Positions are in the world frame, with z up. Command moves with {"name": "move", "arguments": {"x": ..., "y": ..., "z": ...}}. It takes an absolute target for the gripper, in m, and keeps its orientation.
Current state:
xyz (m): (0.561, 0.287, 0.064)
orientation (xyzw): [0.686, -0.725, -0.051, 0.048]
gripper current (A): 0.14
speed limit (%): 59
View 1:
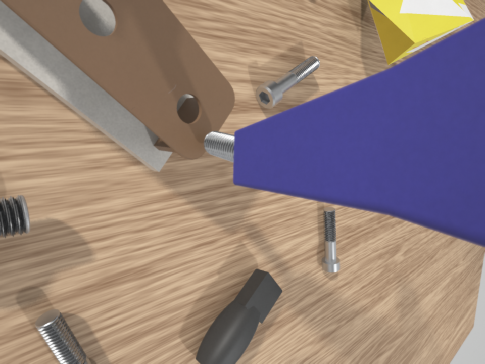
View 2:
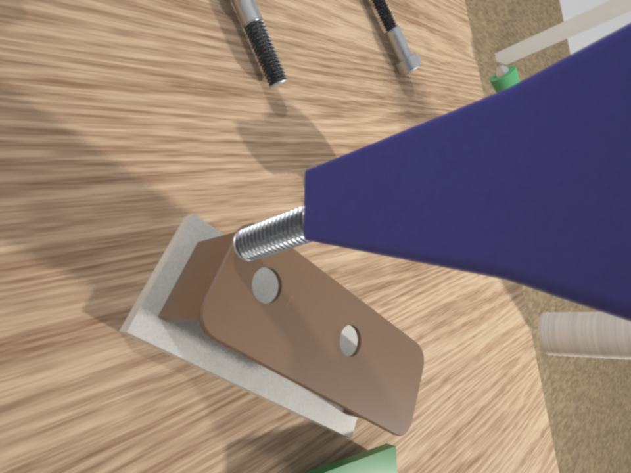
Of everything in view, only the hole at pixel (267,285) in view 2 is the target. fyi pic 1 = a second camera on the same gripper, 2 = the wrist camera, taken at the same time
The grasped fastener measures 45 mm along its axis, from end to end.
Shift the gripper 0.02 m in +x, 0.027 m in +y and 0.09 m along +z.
{"name": "move", "arguments": {"x": 0.581, "y": 0.314, "z": 0.154}}
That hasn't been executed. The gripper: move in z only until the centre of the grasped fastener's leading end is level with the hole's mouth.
{"name": "move", "arguments": {"x": 0.561, "y": 0.287, "z": 0.060}}
